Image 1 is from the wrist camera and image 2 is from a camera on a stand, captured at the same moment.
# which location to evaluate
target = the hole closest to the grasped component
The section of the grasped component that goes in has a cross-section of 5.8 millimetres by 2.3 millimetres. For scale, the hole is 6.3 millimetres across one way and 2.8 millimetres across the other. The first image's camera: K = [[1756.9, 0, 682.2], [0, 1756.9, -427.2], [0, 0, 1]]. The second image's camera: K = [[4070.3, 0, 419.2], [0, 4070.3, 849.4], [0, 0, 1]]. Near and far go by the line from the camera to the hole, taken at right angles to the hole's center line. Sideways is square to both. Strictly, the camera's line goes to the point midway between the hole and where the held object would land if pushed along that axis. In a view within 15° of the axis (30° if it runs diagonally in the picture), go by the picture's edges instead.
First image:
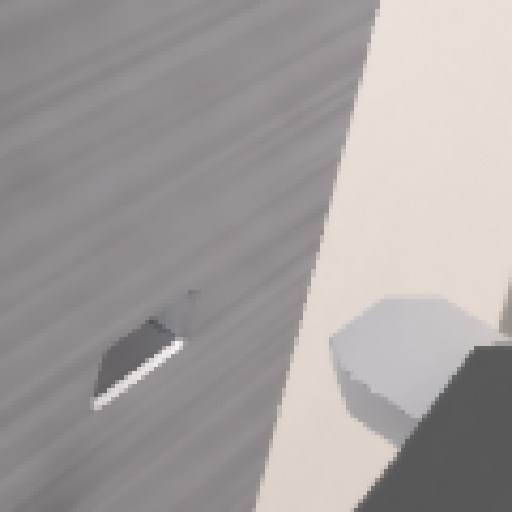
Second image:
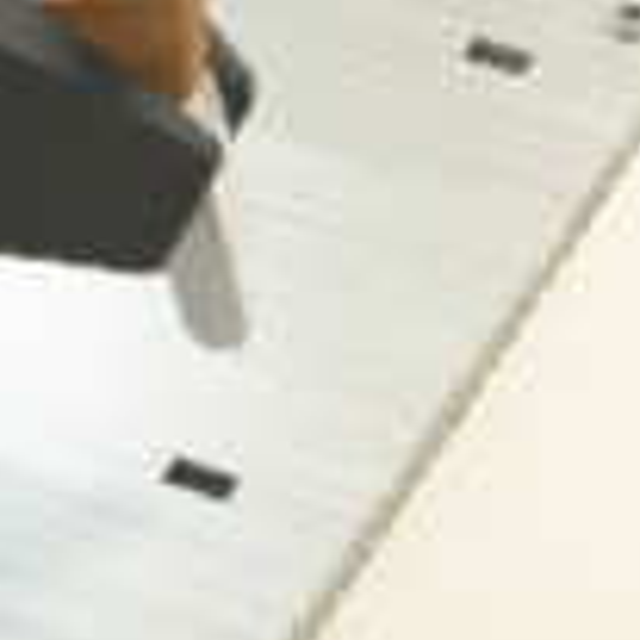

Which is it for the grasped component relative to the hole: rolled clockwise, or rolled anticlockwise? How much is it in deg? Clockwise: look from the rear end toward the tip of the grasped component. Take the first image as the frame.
13.7 degrees anticlockwise
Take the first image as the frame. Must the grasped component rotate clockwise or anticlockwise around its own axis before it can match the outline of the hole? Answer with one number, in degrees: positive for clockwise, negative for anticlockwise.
+13.7
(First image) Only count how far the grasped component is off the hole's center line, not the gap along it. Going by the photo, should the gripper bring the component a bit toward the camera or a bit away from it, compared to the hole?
A bit away from the camera, 3.8 mm.
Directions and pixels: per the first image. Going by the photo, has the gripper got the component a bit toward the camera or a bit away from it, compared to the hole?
A bit toward the camera, 3.8 mm.
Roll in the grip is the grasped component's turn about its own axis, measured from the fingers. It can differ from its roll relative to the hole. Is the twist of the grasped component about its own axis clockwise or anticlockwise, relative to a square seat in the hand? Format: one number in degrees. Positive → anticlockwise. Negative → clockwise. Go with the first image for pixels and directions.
+0.2
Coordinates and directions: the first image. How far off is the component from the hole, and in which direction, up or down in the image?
5.0 mm up
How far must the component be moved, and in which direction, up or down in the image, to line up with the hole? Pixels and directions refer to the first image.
5.0 mm down
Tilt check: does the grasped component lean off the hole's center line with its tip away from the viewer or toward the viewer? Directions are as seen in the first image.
Away
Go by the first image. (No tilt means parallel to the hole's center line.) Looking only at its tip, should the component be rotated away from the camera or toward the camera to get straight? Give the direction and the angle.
Toward the camera, 17.1°
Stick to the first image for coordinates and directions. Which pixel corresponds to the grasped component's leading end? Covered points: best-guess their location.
[357, 329]
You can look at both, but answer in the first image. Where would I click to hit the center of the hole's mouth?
[146, 347]
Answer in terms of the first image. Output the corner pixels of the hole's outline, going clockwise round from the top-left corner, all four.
[107, 353], [195, 292], [183, 341], [95, 406]
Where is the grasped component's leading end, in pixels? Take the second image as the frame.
[226, 345]
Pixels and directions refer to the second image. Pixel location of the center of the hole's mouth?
[198, 479]
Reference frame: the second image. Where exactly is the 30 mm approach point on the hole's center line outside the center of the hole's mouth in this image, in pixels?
[164, 224]
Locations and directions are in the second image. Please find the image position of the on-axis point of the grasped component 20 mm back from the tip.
[167, 137]
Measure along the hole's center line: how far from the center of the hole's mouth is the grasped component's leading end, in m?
0.0103 m
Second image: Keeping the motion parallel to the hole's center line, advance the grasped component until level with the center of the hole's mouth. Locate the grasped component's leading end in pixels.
[237, 429]
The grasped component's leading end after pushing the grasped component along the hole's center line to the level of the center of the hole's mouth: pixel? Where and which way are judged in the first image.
[177, 228]
